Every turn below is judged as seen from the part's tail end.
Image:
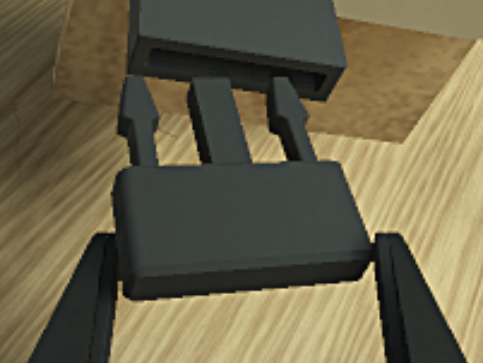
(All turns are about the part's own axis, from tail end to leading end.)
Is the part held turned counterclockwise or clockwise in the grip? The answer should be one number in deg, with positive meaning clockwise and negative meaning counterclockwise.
+15.5
